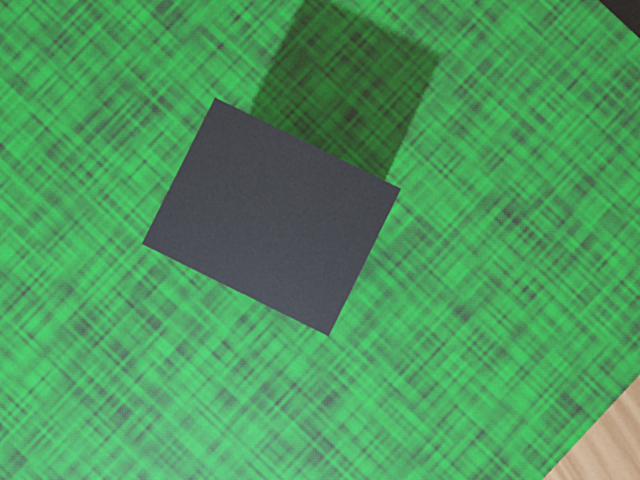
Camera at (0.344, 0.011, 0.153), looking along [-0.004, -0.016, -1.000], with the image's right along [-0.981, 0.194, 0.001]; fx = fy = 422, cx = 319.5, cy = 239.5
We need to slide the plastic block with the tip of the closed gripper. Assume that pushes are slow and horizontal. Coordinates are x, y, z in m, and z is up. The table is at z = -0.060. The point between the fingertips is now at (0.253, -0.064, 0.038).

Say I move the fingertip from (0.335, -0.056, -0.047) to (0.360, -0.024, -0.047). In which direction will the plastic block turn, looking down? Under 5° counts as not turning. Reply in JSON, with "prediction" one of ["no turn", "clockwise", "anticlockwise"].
{"prediction": "anticlockwise"}
